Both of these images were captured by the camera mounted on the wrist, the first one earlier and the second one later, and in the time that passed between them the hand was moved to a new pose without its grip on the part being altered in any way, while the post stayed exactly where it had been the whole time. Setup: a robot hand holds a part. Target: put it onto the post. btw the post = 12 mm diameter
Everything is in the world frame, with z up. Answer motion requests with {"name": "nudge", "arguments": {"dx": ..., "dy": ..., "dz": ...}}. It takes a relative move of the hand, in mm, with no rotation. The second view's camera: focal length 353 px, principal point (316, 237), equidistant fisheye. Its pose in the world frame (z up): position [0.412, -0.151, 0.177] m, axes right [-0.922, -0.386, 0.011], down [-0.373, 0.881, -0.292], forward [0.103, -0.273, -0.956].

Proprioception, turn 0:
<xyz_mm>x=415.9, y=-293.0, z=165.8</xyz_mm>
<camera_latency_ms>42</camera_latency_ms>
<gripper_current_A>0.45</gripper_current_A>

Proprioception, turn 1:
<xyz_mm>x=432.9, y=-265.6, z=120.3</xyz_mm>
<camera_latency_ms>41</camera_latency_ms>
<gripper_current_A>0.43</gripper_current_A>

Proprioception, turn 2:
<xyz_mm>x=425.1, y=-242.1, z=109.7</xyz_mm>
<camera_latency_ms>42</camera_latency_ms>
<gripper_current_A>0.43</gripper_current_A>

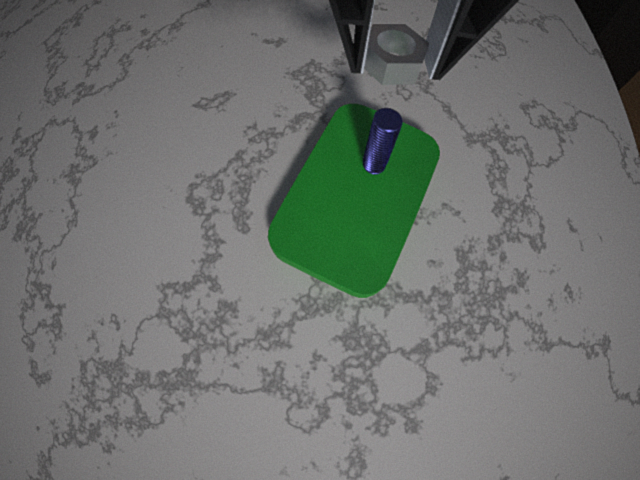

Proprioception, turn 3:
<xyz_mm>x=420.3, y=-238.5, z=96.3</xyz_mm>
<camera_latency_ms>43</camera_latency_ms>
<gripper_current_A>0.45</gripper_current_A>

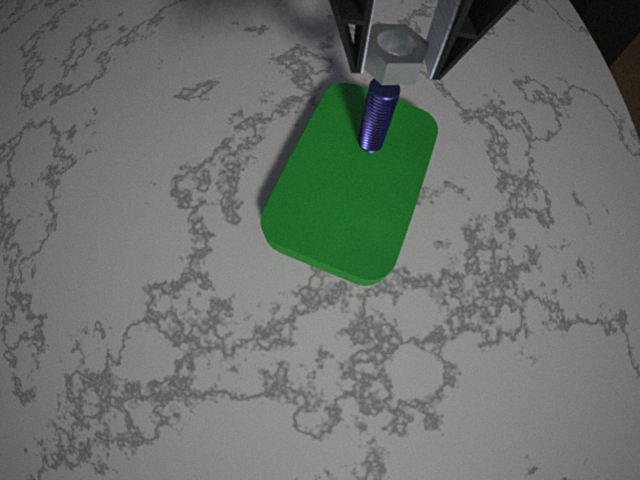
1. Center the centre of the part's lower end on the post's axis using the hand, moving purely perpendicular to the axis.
{"name": "nudge", "arguments": {"dx": 0.1, "dy": -0.2, "dz": 0.0}}

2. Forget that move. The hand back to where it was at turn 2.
{"name": "nudge", "arguments": {"dx": 4.8, "dy": -3.6, "dz": 13.4}}
